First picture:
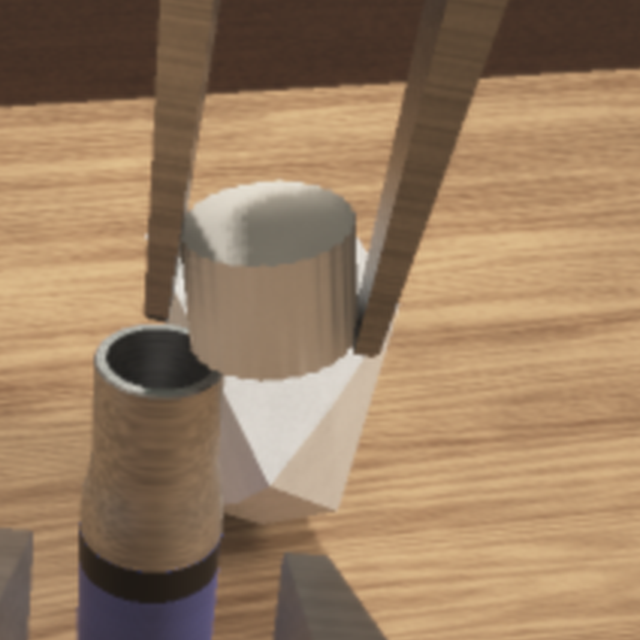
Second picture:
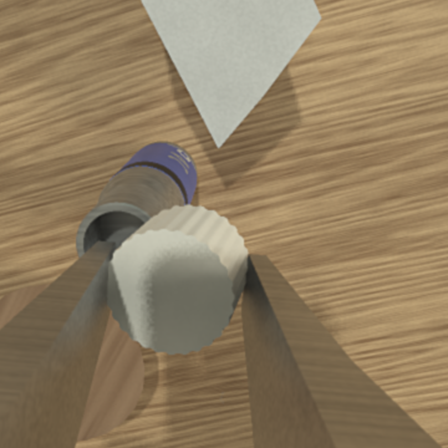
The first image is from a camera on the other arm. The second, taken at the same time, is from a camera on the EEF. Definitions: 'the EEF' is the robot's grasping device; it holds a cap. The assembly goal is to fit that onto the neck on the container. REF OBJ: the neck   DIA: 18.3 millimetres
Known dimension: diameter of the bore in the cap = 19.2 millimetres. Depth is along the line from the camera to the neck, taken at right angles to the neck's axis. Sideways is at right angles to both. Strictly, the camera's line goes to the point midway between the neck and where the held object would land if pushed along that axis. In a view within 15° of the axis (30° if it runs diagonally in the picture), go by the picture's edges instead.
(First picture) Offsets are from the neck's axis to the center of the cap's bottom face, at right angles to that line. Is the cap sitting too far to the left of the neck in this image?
No
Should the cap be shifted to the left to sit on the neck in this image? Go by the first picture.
Yes
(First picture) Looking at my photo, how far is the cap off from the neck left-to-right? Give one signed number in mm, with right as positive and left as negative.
+15.2 mm
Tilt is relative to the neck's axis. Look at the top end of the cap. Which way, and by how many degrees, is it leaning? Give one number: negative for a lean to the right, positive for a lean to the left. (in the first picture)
+8.6°
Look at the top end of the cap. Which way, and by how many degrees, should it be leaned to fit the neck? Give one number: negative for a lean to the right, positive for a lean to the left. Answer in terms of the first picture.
-8.6°
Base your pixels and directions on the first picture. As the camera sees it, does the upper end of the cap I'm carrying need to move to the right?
Yes
